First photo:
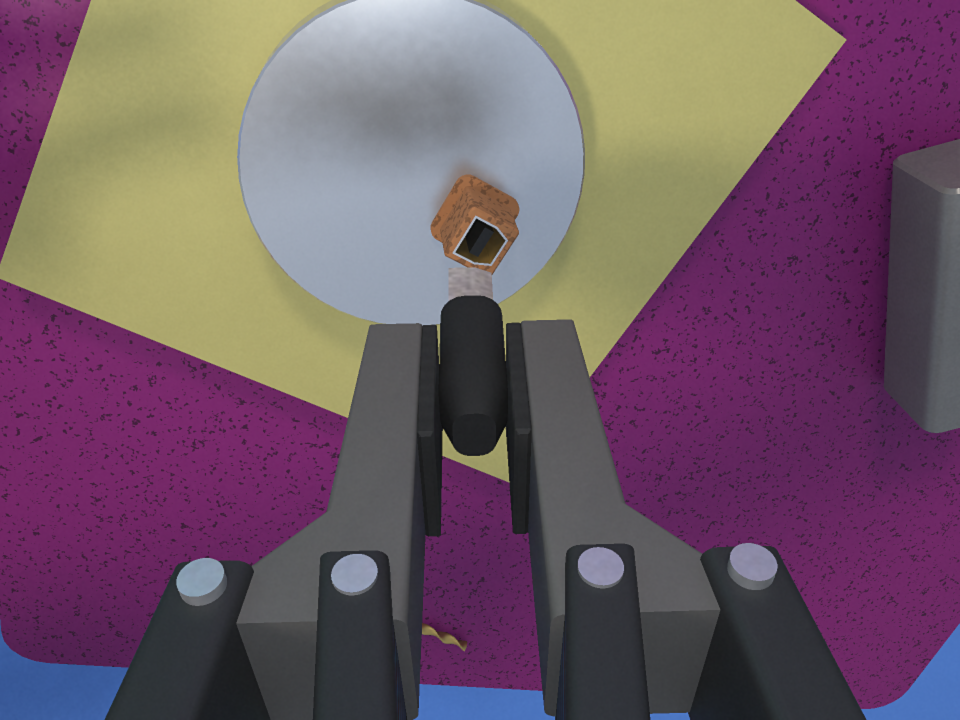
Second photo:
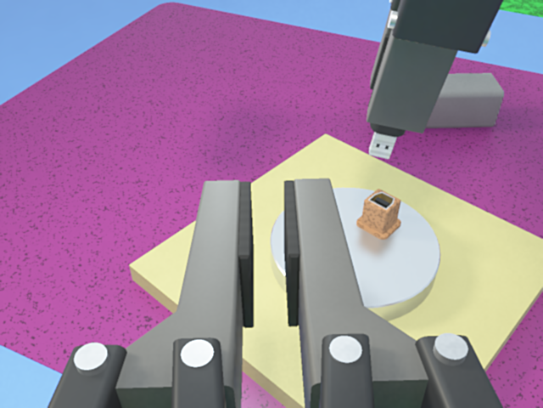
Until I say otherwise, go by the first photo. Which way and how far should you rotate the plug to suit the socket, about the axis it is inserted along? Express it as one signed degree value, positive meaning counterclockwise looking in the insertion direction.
-32°
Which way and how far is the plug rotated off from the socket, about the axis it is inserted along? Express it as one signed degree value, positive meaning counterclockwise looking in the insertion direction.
+32°
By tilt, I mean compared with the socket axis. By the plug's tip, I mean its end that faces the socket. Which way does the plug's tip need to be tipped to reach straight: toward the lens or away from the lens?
Away from the lens, by 6°.
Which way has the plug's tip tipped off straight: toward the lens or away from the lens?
Toward the lens, by 6°.
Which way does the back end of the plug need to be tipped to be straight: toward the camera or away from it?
The back end needs to be tipped toward the camera.
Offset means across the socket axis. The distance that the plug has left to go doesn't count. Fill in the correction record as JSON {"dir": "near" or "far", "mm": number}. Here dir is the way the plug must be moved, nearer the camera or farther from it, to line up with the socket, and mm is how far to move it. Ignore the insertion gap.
{"dir": "far", "mm": 6}
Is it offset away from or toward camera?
Toward
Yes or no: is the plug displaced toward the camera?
Yes
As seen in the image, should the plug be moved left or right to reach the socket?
Right
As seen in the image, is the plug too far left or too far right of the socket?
Too far left
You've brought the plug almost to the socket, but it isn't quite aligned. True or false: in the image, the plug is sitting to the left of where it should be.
True
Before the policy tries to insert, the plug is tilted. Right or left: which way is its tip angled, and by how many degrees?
Right, 7 degrees
